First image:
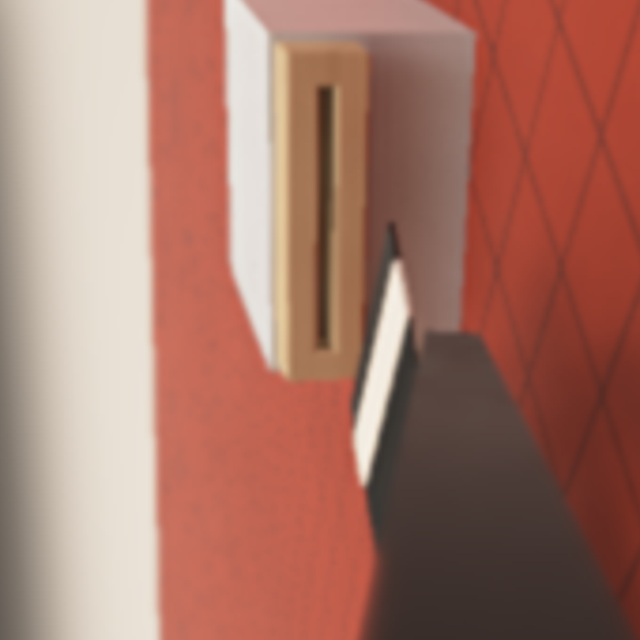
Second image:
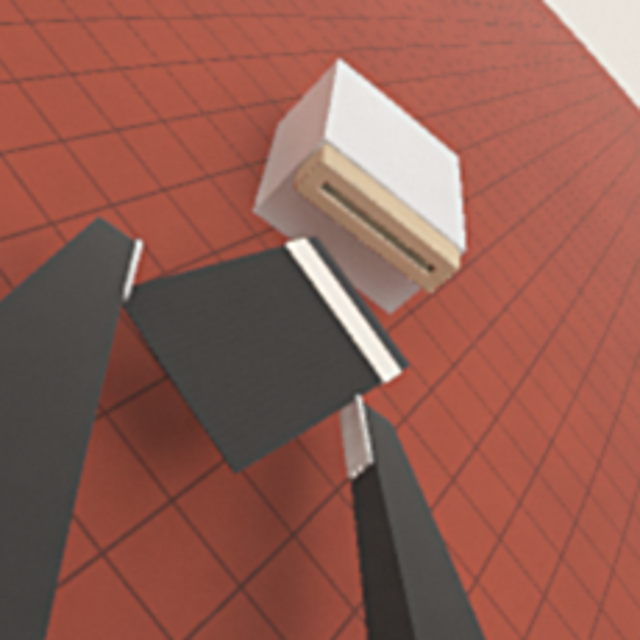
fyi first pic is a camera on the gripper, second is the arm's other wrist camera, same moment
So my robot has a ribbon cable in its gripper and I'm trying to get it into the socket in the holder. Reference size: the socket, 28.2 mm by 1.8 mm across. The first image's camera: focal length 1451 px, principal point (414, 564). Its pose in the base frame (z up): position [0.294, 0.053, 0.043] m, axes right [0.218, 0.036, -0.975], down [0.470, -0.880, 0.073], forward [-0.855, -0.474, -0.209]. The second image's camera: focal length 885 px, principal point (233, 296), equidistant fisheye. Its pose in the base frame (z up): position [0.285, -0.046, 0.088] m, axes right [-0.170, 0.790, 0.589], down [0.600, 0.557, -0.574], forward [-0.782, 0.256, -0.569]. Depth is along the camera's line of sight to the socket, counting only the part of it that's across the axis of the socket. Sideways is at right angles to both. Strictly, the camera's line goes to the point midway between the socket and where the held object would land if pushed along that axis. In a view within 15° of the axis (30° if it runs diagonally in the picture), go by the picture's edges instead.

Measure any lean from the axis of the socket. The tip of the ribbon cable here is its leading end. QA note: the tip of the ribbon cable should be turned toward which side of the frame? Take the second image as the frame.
Left
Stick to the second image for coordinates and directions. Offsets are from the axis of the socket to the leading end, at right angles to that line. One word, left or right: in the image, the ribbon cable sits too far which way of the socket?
left
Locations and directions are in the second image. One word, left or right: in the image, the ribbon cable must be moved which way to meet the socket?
right
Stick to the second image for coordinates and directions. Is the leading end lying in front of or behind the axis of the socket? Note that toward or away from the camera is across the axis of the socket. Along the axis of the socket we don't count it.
in front
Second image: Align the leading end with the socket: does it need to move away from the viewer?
yes
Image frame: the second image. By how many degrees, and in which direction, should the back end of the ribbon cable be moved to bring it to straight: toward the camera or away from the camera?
23°, away from the camera
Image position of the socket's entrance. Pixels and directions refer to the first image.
(326, 225)
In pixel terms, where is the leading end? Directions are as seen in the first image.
(370, 321)
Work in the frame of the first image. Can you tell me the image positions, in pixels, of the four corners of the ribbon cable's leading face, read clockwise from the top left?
(387, 227), (393, 227), (355, 400), (350, 400)
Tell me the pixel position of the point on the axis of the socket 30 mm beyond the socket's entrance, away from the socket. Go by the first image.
(382, 316)
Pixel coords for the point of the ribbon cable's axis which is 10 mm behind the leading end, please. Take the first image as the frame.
(385, 410)
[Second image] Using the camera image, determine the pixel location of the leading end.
(362, 300)
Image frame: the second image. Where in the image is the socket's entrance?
(378, 229)
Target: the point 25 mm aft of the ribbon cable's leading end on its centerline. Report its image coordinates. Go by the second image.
(284, 333)
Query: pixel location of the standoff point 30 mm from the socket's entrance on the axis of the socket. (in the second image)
(371, 329)
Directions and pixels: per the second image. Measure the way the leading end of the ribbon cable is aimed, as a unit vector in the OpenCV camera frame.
[0.57, -0.19, 0.80]
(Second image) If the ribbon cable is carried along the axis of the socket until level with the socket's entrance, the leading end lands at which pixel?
(369, 222)
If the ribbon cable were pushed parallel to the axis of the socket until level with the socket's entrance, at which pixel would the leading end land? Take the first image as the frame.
(326, 246)
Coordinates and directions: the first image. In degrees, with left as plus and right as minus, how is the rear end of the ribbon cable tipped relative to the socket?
+17°
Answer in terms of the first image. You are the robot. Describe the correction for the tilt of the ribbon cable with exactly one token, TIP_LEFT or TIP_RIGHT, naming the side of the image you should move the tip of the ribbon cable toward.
TIP_LEFT
